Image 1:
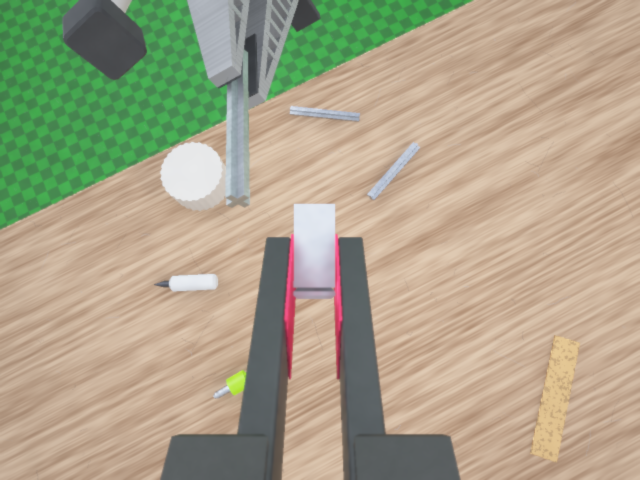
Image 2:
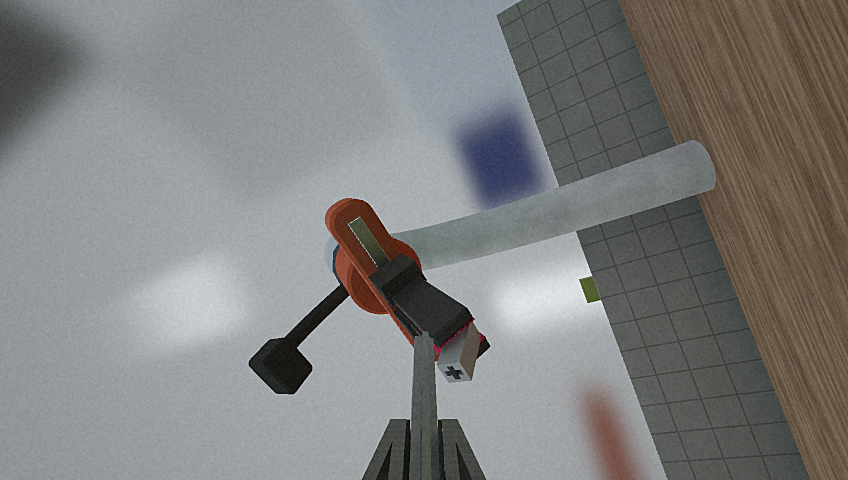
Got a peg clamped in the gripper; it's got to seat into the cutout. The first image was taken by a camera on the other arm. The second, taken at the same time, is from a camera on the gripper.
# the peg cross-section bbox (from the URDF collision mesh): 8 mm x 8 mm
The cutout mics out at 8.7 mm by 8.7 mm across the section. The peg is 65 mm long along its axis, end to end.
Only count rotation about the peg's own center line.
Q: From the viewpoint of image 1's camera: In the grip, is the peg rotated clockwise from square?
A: no

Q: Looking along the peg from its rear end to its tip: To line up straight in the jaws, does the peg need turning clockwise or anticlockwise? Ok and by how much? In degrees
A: anticlockwise, 9°
